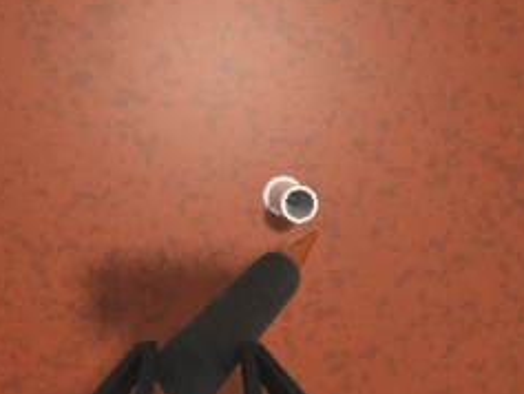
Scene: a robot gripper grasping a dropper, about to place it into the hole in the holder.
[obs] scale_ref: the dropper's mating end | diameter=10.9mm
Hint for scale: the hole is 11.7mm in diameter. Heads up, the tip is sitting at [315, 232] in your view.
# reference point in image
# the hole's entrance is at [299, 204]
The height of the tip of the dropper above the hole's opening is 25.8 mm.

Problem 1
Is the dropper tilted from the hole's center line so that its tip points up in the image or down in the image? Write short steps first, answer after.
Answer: Tip at [315, 232]
50 mm back along its center line: [275, 276]
If it were straight, that would be at [346, 253]
The difference has a component of 25.6 px down in the image
At about 3.48 px/mm, that's 25.6 / 3.48 = 7.4 mm
Its tail end leans asin(7.4 / 50) = 9° that way, so its tip points up in the image
Final answer: up
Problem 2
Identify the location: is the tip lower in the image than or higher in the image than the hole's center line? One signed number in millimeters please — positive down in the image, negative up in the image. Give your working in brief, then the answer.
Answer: Tip at [315, 232], hole at [299, 204]
Gap along the axis ≈ 25.8 mm
Pushed straight in, it lands at [304, 224]
Its miss has a component of 20.5 px down in the image
Scale that way ≈ 2.54 px/mm
Offset = 20.5 / 2.54 = 8.1 mm
Final answer: +8.1
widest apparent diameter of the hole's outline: 30 px
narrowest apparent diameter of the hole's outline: 29 px
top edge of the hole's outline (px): [299, 189]
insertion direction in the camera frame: [0.00, -0.19, 0.98]
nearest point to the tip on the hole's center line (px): [310, 209]
